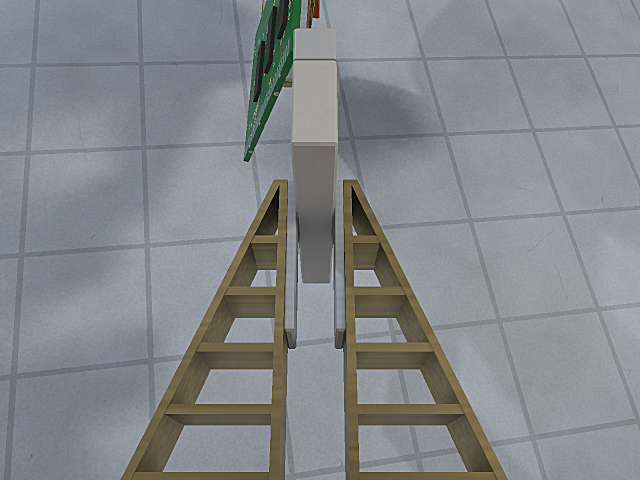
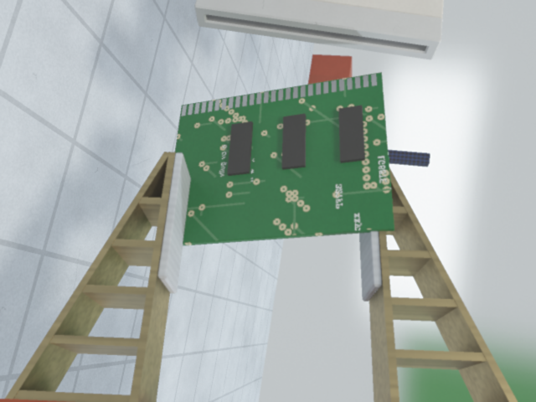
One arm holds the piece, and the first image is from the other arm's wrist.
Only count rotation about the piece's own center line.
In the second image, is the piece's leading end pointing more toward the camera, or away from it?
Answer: away

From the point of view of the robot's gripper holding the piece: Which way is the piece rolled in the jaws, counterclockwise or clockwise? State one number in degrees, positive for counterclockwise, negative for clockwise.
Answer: 17
